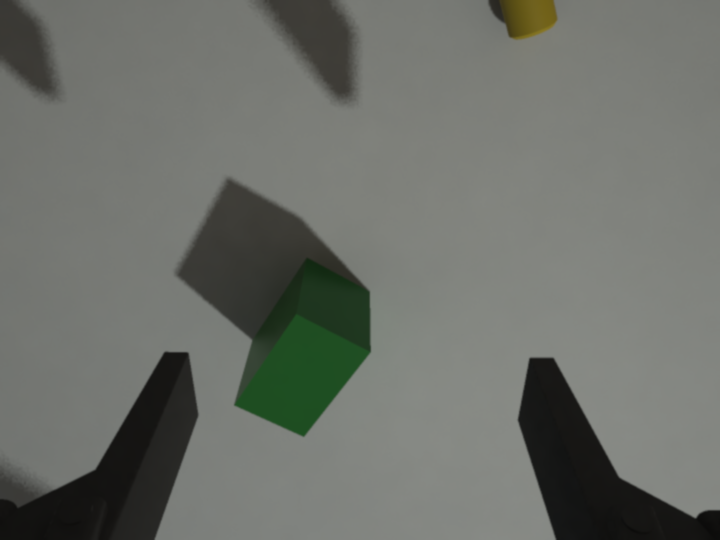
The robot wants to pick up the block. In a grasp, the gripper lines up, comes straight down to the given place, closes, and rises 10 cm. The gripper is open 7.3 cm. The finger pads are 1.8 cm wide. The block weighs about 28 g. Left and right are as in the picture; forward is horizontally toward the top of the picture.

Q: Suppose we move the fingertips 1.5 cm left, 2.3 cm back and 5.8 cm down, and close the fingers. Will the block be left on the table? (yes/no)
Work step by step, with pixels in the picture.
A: Open fingertips: (203, 322) and (426, 326)
Their height above the table: 0.9 cm
Way in: clear.
The fingers overlap it by 2.5 cm from their tips.
Width at the pads: 3.1 cm
Once gripped, the pads press on it head-on.
Weight: about 28 g
Center of mass: (305, 345), 0.3 cm horizontally from the middle of where it's gripped
The pads can hold that.
Answer: no

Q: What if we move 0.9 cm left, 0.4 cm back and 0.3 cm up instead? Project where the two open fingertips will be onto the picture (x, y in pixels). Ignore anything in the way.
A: (150, 408) and (480, 413)

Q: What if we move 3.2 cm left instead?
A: (49, 384) and (378, 389)

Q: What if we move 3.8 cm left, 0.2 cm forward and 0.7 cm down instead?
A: (38, 356) and (354, 361)
